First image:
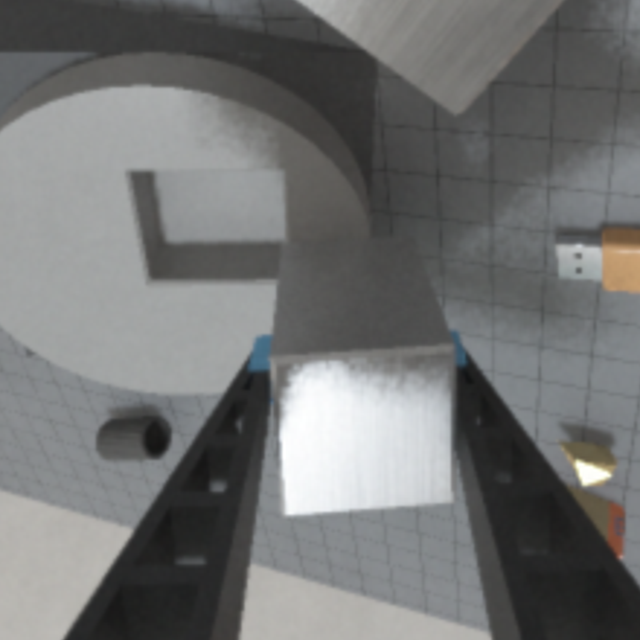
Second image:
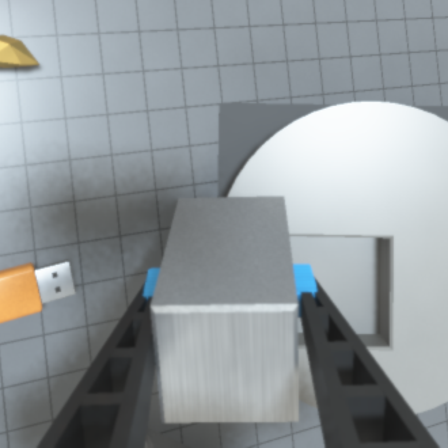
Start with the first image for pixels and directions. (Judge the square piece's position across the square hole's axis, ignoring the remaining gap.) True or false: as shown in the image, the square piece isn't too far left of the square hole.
True
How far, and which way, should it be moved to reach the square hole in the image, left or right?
39.1 mm left
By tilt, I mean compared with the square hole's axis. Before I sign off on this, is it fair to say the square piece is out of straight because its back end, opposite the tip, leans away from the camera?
No
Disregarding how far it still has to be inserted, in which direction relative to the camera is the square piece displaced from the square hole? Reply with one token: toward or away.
away
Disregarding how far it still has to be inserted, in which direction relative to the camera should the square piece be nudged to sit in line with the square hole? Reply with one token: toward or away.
toward
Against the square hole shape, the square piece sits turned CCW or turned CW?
CCW
